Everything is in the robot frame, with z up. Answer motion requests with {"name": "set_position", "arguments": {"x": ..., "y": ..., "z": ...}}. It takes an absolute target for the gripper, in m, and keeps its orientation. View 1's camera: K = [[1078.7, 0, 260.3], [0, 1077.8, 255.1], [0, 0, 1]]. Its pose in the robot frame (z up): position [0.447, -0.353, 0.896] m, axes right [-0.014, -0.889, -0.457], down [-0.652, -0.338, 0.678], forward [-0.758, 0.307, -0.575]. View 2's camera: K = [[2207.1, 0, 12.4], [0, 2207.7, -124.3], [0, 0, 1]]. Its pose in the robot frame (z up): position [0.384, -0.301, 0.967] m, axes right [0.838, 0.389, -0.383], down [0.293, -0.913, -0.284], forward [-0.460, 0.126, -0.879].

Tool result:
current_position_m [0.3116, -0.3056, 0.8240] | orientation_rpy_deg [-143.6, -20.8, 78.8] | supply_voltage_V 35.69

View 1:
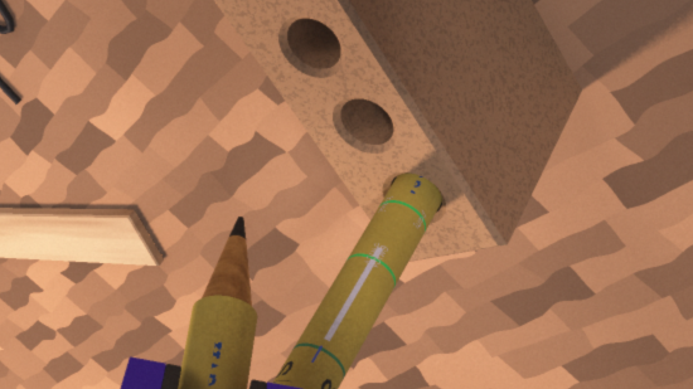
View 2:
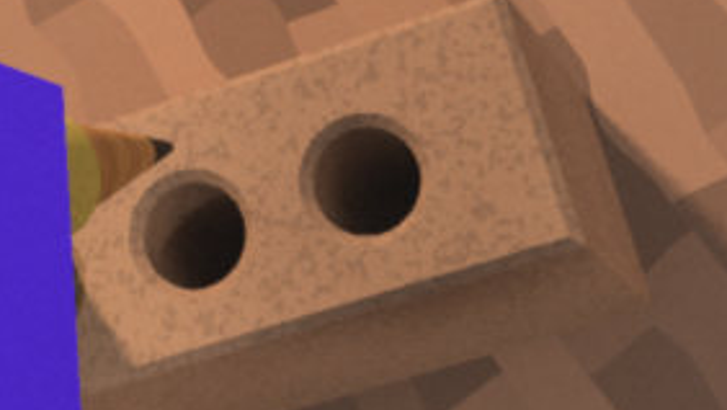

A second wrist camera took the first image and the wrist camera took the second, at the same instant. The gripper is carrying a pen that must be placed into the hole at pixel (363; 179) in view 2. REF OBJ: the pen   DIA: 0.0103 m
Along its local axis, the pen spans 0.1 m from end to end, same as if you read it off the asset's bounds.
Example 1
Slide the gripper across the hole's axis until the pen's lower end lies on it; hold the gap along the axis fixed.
{"name": "set_position", "arguments": {"x": 0.3169, "y": -0.2996, "z": 0.8240}}
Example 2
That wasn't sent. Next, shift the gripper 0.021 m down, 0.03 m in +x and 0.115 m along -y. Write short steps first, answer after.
Now at [0.3116, -0.3056, 0.8240]
Move by [0.0300, -0.1150, -0.0210]
x: 0.3116 + 0.0300 = 0.3416
y: -0.3056 - 0.1150 = -0.4206
z: 0.8240 - 0.0210 = 0.8030
Final answer: {"name": "set_position", "arguments": {"x": 0.3416, "y": -0.4206, "z": 0.8030}}
